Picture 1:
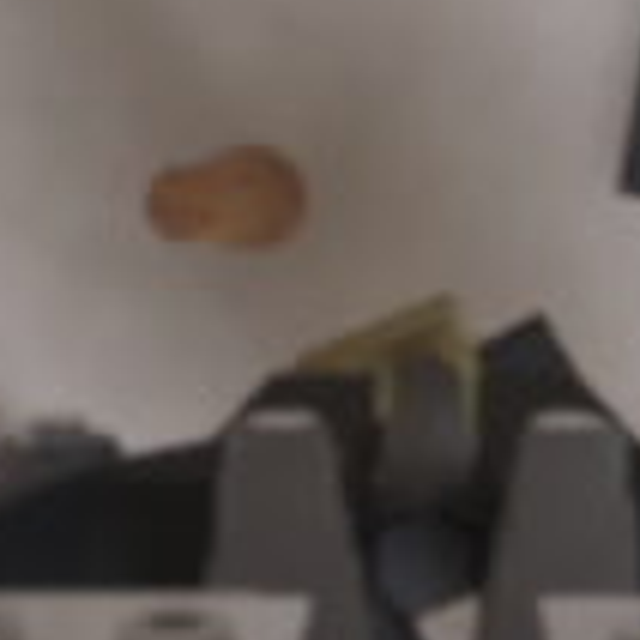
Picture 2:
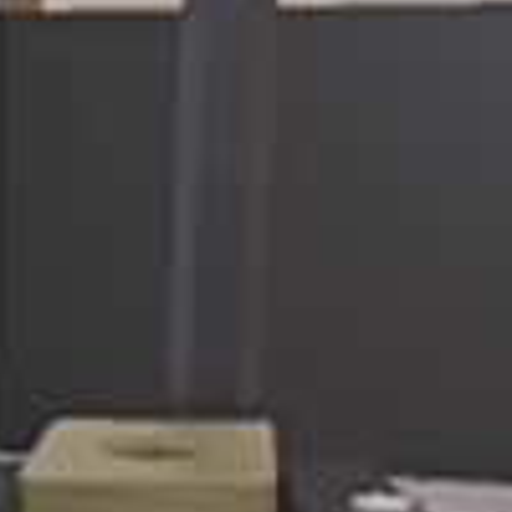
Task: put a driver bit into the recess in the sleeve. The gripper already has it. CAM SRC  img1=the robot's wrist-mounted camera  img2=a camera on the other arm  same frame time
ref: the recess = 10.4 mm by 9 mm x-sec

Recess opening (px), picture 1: (405, 447)
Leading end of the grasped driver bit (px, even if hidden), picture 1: (426, 388)
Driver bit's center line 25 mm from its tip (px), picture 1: (425, 428)
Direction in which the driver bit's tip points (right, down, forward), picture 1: [-0.01, -0.20, 0.98]
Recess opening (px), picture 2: (154, 446)
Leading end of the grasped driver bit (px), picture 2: (213, 400)
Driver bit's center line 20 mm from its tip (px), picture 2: (221, 206)
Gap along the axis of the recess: 3.5 mm
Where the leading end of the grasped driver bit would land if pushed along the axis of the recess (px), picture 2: (213, 433)
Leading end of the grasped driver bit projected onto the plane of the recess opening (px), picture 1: (426, 382)
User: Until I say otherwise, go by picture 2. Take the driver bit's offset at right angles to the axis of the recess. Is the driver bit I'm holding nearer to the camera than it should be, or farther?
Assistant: It's farther than it should be.
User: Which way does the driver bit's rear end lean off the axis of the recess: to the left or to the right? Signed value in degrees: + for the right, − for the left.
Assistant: 2
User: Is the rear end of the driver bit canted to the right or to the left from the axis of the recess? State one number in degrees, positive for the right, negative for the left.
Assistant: 2
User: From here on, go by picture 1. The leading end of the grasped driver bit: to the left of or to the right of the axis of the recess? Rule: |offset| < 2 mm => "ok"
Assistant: Right
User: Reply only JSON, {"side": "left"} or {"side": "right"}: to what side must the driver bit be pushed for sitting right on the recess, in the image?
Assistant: {"side": "left"}
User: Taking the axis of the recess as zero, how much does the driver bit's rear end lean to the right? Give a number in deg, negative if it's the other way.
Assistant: 1
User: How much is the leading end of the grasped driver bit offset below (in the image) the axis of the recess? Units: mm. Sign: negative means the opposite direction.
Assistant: -8.3
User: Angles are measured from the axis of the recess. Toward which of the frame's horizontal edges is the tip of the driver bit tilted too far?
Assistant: Toward the bottom edge
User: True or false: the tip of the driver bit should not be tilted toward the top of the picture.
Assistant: False
